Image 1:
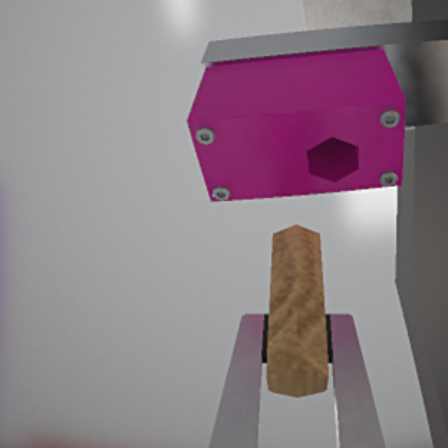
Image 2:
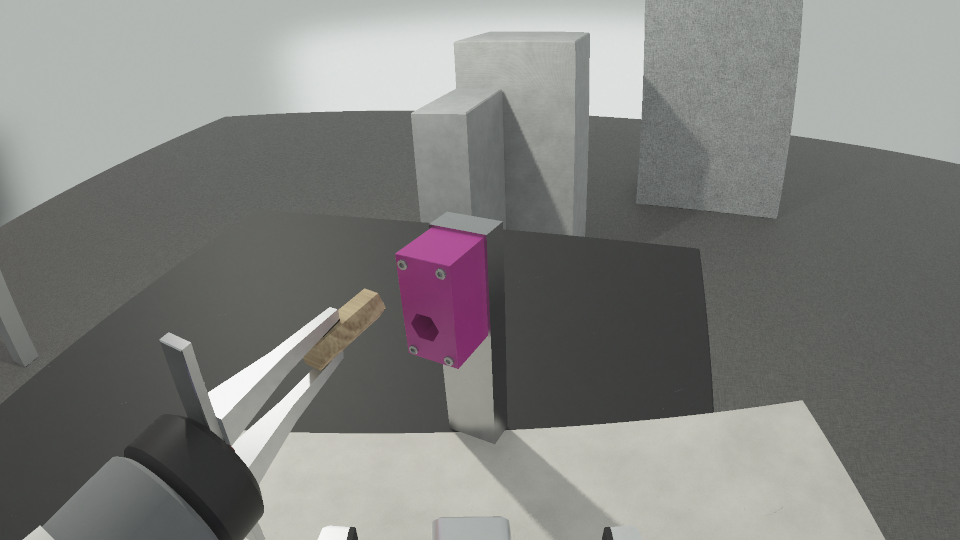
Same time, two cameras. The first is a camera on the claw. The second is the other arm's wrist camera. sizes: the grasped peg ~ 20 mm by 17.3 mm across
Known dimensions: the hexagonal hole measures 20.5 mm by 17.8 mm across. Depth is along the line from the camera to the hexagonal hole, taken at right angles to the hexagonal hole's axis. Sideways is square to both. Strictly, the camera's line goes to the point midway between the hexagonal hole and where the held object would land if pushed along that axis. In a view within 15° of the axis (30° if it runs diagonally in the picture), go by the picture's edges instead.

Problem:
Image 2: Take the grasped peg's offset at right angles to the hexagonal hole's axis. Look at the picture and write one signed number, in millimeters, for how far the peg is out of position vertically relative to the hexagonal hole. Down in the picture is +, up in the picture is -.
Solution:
-32.3 mm
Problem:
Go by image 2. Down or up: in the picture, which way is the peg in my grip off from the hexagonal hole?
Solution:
up
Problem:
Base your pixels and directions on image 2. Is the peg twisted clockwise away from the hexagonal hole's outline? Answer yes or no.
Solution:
Yes
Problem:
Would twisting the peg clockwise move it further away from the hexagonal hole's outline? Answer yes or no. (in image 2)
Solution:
Yes
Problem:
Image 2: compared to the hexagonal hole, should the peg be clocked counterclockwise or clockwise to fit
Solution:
counterclockwise
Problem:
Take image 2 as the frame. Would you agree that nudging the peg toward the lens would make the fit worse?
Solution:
No
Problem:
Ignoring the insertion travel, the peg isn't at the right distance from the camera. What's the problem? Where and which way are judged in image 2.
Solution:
It's too far from the camera.
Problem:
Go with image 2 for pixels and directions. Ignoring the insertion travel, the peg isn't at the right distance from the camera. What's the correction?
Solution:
Bring it closer to the camera.
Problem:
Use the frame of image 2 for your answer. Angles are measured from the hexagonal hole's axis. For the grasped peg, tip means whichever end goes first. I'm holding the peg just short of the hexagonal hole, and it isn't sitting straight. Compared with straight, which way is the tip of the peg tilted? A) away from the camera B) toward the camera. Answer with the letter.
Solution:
A
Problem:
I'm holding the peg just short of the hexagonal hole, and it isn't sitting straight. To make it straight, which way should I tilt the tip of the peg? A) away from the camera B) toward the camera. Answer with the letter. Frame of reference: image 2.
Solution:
B
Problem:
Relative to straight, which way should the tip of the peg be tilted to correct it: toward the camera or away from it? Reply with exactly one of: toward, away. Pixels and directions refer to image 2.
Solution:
toward
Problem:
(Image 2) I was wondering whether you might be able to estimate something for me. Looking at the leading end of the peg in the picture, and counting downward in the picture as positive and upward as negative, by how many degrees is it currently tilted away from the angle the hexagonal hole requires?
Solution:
-1.9°
